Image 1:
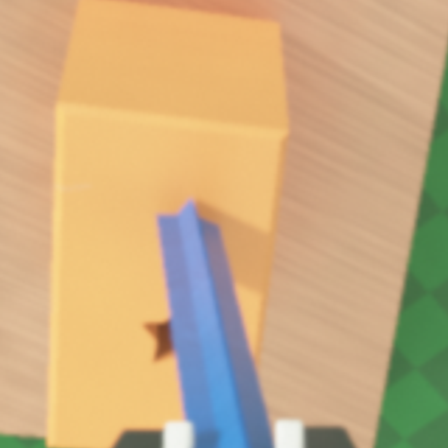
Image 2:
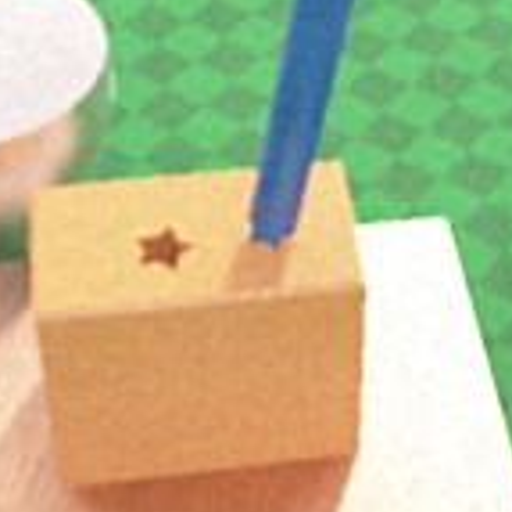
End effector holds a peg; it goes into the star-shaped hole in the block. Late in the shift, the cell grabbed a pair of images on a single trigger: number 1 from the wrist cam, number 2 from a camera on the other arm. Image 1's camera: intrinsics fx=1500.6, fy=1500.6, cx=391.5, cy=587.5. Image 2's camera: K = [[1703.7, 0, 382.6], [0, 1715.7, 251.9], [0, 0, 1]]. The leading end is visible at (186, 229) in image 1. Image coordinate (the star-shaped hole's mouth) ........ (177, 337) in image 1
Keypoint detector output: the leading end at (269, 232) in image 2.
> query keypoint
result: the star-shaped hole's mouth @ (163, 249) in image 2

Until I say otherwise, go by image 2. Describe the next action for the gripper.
Tilt the peg's rear end 9 degrees left and 3 degrees to the far side, pivoting on its leading end. Twist it 5 degrees counterclockwise, as seen from its rear end. Move the peg 16.4 mm left and 1.3 mm to the near side. Then slide it straight in.
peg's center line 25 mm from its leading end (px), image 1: (198, 294)
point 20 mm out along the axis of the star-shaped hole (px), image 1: (174, 417)
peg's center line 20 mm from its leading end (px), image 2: (290, 139)
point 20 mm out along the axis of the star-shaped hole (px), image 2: (155, 151)
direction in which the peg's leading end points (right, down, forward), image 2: [-0.20, 0.67, 0.71]
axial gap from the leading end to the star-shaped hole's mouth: 1.3 mm
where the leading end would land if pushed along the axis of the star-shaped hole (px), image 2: (269, 238)
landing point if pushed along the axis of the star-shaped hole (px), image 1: (186, 225)
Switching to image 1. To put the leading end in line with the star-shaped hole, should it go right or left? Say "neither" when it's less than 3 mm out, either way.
neither
